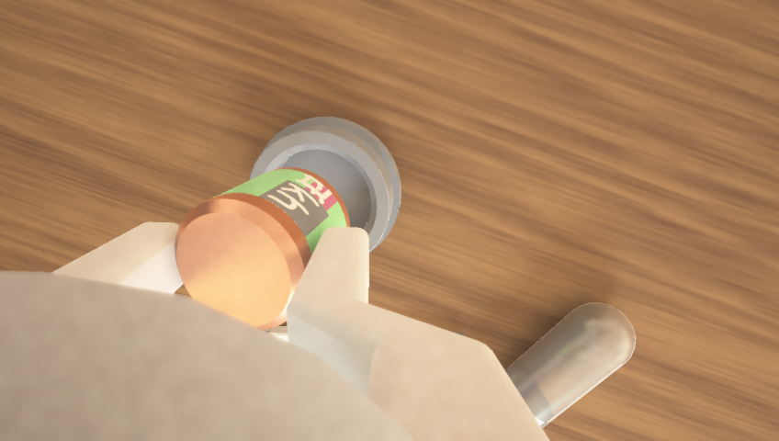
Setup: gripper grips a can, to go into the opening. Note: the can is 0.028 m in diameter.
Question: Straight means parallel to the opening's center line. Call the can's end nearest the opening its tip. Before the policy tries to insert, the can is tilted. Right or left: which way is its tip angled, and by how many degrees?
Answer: Right, 7 degrees
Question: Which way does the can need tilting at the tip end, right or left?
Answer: Left
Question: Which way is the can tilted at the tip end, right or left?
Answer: Right
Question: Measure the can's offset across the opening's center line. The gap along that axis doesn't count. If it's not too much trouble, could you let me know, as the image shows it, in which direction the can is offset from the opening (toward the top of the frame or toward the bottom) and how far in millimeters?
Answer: Toward the top of the frame, 1.0 mm
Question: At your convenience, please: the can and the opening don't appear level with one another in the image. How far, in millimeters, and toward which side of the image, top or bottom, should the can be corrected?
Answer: Toward the bottom, 1.0 mm
